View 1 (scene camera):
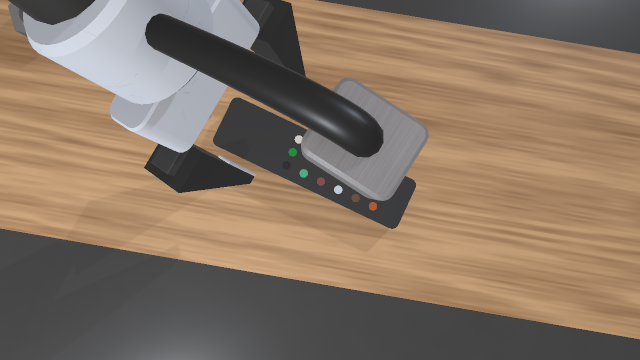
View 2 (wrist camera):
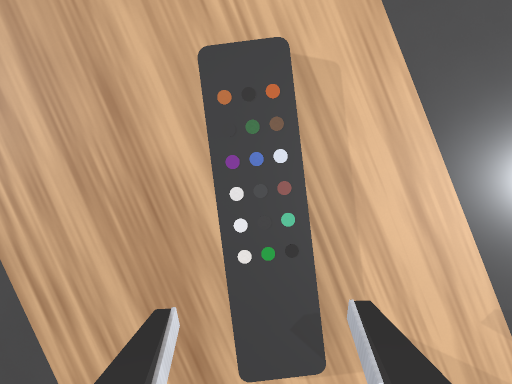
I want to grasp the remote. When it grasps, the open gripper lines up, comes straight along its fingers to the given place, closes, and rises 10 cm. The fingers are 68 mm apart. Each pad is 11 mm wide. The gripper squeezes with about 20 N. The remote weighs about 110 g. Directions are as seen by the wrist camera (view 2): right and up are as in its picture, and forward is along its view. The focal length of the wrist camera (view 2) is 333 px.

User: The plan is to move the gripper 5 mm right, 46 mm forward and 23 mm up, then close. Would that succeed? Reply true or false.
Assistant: true

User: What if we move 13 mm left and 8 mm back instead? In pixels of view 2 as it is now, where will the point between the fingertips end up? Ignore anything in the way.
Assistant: (228, 320)

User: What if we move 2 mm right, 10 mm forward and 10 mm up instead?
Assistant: (266, 281)

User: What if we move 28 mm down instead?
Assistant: (262, 383)

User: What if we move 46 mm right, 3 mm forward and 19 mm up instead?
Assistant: (375, 262)

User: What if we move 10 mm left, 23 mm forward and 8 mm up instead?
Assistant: (239, 277)
